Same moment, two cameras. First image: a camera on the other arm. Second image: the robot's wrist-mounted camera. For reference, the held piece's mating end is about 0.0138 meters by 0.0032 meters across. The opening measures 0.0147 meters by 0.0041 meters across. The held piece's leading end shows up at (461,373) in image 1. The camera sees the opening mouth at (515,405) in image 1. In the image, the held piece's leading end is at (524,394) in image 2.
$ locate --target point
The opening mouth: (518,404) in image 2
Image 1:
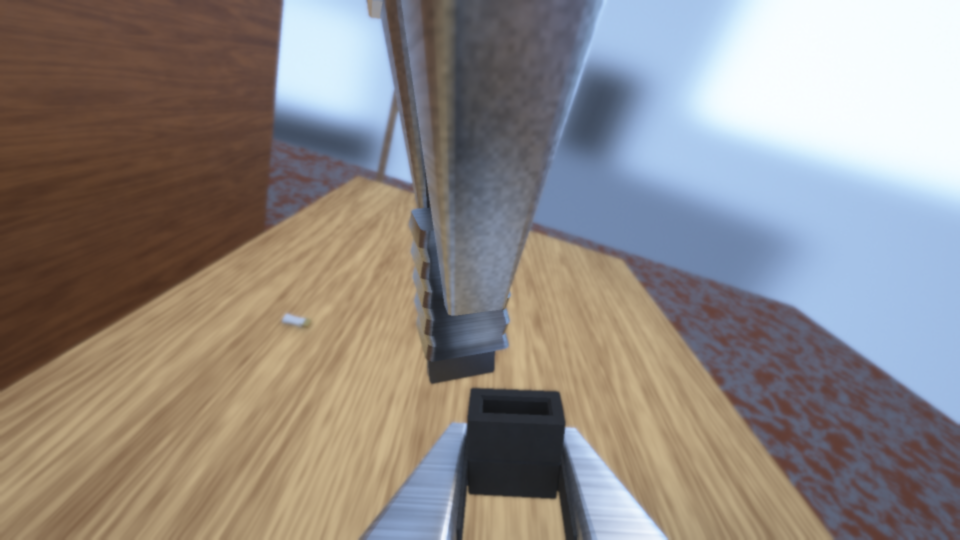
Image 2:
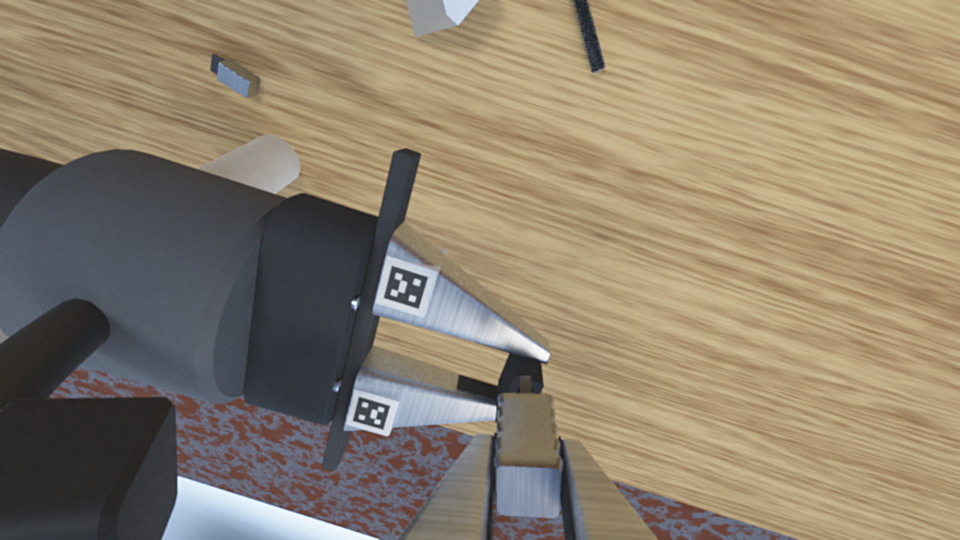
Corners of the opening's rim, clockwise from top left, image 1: (483,397), (547,399), (549,413), (482,410)
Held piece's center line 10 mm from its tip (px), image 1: (460,333)
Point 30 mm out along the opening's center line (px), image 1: (521,284)
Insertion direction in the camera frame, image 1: [0.00, 0.92, 0.40]
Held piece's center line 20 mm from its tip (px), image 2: (526,444)
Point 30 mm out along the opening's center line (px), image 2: (519,479)
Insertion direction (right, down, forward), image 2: [0.09, -0.34, 0.93]
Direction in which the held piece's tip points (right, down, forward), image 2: [0.09, -0.34, 0.93]
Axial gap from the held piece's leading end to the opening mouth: 9.9 mm
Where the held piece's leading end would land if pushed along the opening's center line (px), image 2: (524,374)
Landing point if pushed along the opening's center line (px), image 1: (461,410)
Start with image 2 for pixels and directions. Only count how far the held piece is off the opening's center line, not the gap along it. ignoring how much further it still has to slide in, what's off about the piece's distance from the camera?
it's too close
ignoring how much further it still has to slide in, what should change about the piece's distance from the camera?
make it farther
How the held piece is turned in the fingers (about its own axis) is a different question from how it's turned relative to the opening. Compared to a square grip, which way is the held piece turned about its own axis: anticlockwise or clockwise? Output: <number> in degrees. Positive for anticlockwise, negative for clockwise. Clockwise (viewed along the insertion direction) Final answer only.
1
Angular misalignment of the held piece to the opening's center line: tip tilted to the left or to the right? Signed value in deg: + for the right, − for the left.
0
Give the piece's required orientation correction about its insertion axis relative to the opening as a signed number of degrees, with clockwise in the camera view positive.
20°
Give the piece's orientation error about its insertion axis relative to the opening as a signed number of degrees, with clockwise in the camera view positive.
-20°
